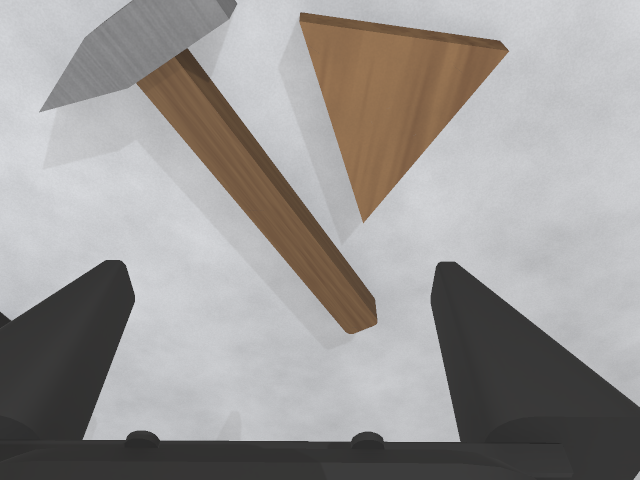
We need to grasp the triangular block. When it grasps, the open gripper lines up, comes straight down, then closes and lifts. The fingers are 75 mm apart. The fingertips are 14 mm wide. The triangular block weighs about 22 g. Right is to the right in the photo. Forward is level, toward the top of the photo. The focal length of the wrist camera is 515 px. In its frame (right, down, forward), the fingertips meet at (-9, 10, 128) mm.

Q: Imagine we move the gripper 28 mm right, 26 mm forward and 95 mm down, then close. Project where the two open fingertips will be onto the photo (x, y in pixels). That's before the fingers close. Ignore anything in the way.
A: (269, 49) and (476, 50)

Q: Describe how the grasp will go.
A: A finger hits the triangular block on the way in.

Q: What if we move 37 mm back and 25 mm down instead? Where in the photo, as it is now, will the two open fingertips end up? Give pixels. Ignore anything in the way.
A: (176, 313) and (404, 314)

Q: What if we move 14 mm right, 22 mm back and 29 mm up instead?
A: (176, 436) and (502, 439)

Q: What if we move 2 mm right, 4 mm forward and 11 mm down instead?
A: (147, 240) and (435, 241)

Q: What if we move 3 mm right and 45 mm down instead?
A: (181, 184) and (418, 185)

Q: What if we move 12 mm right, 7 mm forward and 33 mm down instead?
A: (200, 187) and (459, 188)

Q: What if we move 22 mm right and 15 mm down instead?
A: (229, 242) and (505, 243)

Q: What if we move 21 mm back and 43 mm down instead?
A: (181, 239) and (403, 240)
